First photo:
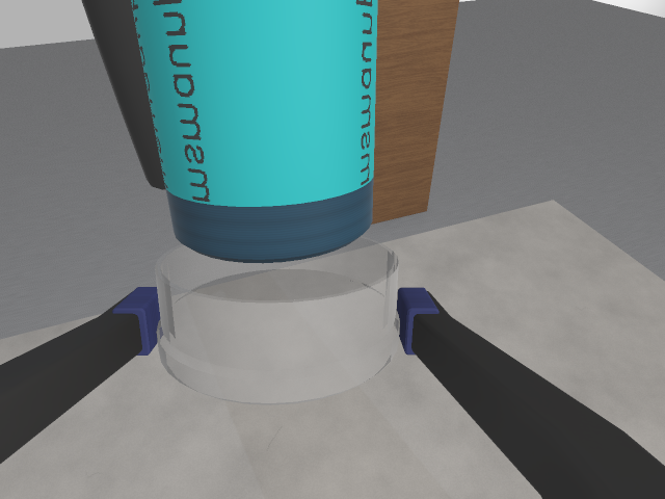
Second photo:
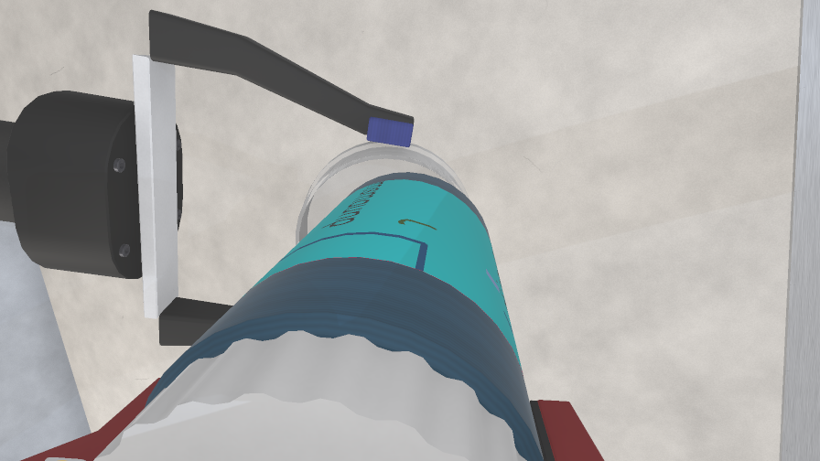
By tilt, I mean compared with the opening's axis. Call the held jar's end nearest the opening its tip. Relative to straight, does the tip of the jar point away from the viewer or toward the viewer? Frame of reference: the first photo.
away

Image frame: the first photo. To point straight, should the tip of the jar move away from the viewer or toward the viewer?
toward

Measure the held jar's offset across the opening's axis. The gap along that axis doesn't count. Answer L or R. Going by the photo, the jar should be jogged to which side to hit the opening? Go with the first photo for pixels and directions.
R

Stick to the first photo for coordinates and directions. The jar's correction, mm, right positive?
1.3 mm

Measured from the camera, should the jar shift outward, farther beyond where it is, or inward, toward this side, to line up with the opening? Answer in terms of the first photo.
Inward

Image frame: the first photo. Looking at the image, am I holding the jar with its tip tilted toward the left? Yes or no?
No

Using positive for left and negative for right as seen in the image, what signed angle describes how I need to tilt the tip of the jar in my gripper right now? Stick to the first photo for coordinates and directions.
3°
